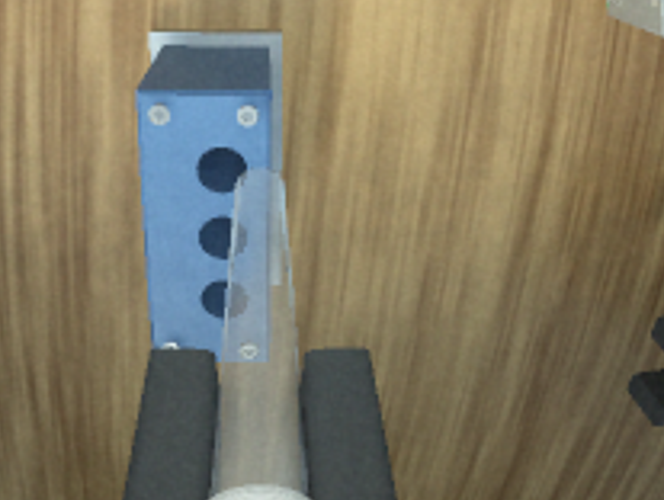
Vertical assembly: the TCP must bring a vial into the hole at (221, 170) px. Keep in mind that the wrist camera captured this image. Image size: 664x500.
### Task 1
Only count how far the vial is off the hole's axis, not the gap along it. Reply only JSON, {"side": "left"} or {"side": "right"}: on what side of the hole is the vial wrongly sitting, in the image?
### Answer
{"side": "right"}

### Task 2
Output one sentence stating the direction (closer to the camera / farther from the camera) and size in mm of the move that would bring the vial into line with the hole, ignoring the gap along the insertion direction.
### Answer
Move it 1.6 mm farther from the camera.
